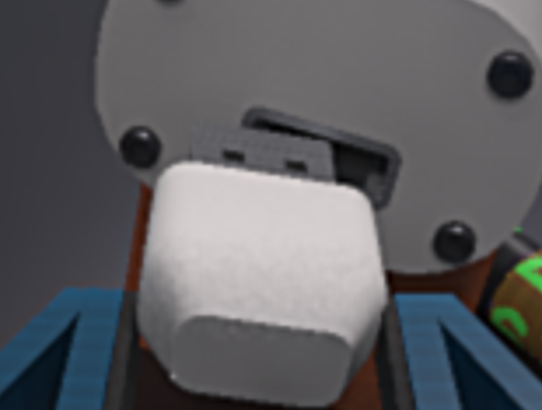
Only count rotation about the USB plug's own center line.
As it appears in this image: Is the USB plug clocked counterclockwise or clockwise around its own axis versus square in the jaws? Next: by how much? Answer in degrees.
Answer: 9 degrees clockwise

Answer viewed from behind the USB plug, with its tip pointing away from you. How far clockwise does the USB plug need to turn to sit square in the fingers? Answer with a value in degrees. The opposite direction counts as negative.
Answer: -9

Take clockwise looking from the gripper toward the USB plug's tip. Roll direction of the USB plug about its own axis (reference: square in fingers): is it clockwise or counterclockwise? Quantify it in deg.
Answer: 9 degrees clockwise
